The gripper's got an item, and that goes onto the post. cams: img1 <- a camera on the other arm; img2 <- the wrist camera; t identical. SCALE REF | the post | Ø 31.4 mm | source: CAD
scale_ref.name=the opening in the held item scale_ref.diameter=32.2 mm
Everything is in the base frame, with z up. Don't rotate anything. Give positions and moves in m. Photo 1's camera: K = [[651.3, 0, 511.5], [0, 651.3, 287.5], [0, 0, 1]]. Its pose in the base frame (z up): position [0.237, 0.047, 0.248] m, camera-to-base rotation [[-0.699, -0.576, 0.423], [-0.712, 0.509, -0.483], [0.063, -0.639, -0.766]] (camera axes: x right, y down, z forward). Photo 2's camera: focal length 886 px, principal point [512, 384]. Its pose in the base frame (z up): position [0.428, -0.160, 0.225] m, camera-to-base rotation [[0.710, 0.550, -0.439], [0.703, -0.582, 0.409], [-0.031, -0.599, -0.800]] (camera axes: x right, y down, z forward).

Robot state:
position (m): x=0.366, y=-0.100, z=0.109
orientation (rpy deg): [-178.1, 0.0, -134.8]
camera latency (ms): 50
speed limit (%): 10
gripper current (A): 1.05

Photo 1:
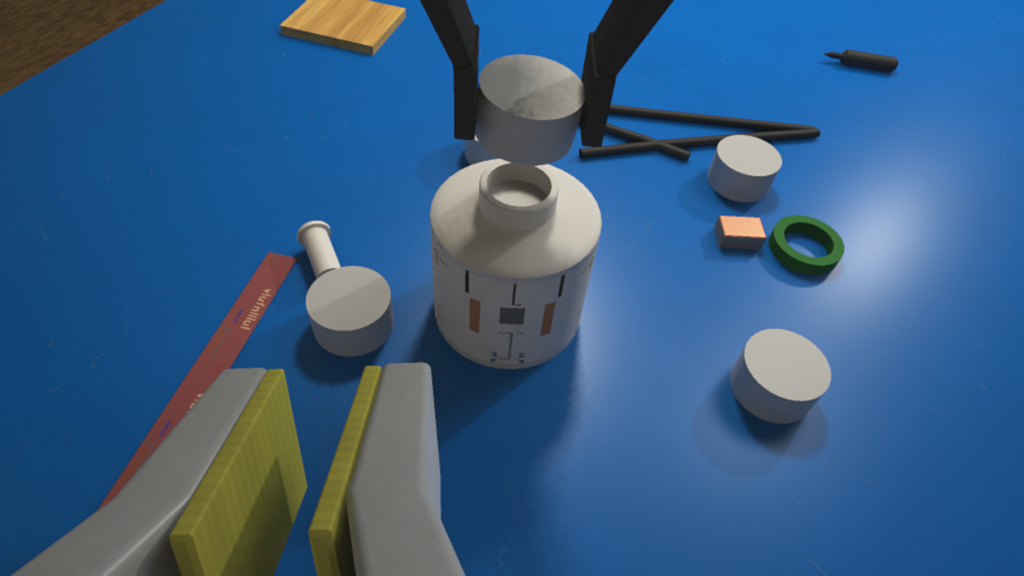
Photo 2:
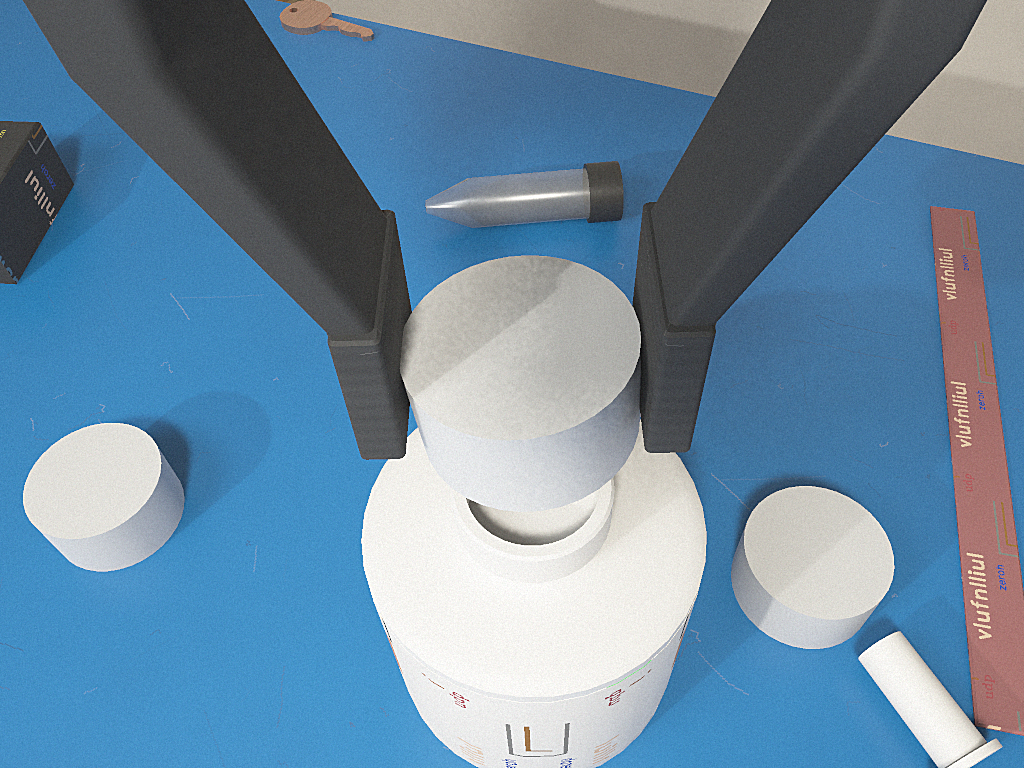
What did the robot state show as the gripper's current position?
x=0.366, y=-0.100, z=0.109

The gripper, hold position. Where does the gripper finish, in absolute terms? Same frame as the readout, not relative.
x=0.366, y=-0.100, z=0.109
